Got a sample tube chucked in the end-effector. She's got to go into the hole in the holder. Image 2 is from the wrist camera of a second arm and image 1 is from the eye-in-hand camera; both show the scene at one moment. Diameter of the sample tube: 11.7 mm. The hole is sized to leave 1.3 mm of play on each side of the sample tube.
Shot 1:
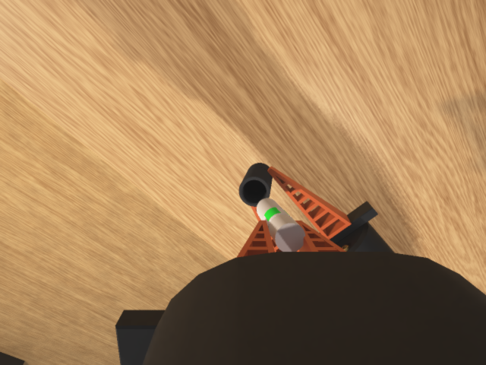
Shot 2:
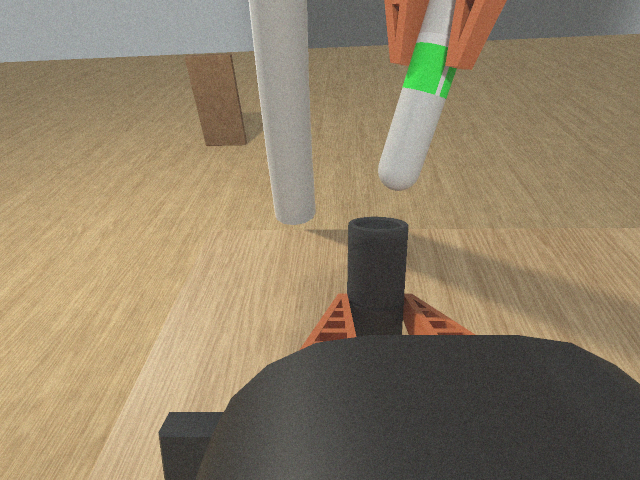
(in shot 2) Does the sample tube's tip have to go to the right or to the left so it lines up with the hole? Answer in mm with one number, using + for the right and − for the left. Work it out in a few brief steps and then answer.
Tip at (392, 189), hole at (378, 222)
Gap along the axis ≈ 11.7 mm
Pushed straight in, it lands at (390, 229)
Its miss has a component of 12.7 px to the right
Scale that way ≈ 3.35 px/mm
Offset = 12.7 / 3.35 = 3.8 mm
Final answer: -3.8
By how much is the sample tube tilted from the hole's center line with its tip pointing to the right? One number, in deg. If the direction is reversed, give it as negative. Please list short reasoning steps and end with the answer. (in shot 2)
Tip at (392, 189)
30 mm back along its center line: (428, 78)
If it were straight, that would be at (398, 75)
The difference has a component of 30.8 px to the right
At about 3.94 px/mm, that's 30.8 / 3.94 = 7.8 mm
Its tail end leans asin(7.8 / 30) = 15° that way, so its tip points to the left
Final answer: -15
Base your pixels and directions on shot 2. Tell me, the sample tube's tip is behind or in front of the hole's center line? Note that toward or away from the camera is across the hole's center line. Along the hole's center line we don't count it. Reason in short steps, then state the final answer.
Shot 2: tip at (392, 189), hole at (378, 222)
Shot 1: tip at (265, 206), hole at (254, 191)
Let g be the gap along the axis, d the offset away from shot 2's camera, and s the offset to the right in shot 2
s ≈ 3.8 mm
In shot 2 it looks 9.6 mm out along the axis: 0.97 g + 0.23 d = 9.6
In shot 1 it looks 8.5 mm across the axis (right is positive): -0.76 d + 0.65 s = 8.5
Solving: g = 11.8 mm, d = -7.9 mm
Final answer: in front
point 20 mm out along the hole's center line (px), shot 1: (250, 203)
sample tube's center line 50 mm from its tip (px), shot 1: (288, 235)
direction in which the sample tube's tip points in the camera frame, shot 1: [-0.10, -0.14, 0.98]
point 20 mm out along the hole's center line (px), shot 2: (380, 157)
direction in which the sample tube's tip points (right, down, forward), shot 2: [-0.25, 0.91, 0.33]
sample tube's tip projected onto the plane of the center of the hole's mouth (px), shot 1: (266, 199)
